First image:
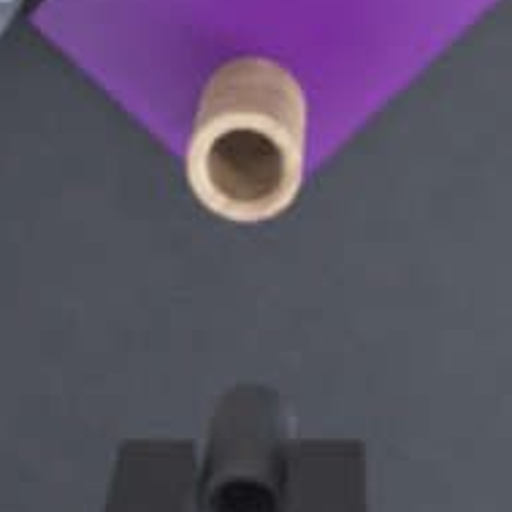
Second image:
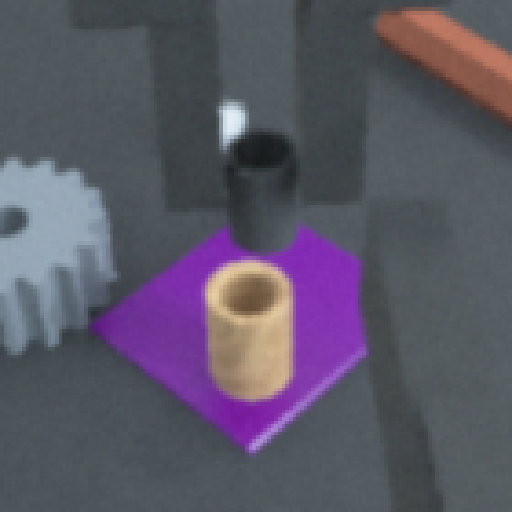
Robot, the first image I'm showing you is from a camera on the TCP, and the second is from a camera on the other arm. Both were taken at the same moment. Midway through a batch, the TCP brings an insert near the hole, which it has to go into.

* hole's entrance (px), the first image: [243, 168]
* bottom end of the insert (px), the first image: [252, 417]
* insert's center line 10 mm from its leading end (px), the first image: [248, 461]
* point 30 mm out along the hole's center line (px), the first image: [230, 251]
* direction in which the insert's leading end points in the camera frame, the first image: [0.02, -0.65, 0.76]
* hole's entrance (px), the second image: [248, 290]
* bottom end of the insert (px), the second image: [262, 229]
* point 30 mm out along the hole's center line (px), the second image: [244, 189]
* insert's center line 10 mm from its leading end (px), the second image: [261, 191]
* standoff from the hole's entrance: 39.6 mm
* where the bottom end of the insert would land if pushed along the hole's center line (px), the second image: [266, 368]
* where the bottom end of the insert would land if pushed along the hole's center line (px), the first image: [265, 289]
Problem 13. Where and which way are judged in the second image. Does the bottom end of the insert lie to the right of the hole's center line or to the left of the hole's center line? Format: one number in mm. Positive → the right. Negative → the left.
3.4
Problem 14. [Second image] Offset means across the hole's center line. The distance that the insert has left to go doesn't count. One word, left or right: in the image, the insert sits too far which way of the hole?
right
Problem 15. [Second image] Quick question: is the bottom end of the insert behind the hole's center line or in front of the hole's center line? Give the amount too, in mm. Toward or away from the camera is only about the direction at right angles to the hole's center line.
in front, 22.7 mm
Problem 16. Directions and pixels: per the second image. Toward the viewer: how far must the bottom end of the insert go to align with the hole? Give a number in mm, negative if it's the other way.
-22.7
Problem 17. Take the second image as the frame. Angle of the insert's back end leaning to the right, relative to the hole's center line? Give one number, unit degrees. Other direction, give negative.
0
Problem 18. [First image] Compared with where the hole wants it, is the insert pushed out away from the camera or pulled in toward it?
Pushed out
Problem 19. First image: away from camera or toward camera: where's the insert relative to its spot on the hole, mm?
away from camera, 22.1 mm
